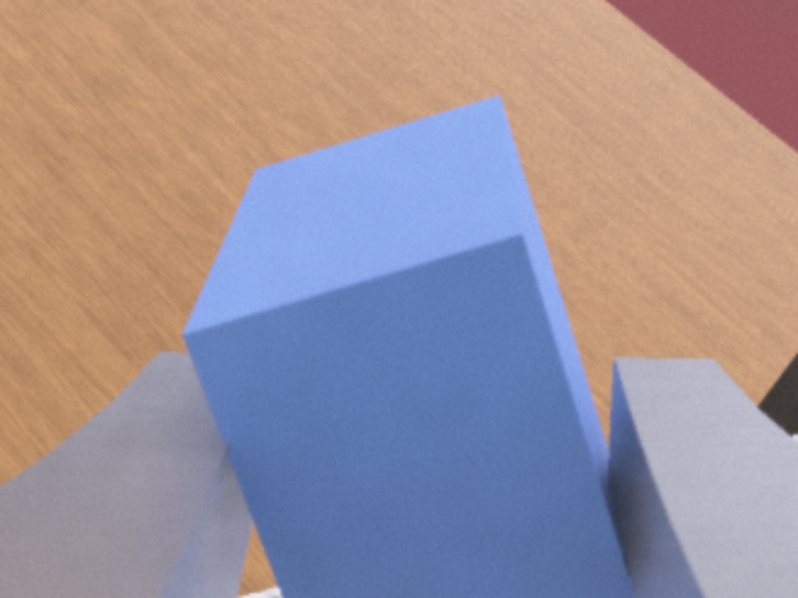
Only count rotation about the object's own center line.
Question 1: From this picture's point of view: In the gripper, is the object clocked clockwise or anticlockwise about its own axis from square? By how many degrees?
18° anticlockwise
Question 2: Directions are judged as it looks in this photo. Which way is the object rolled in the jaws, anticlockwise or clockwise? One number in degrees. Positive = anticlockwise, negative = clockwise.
18
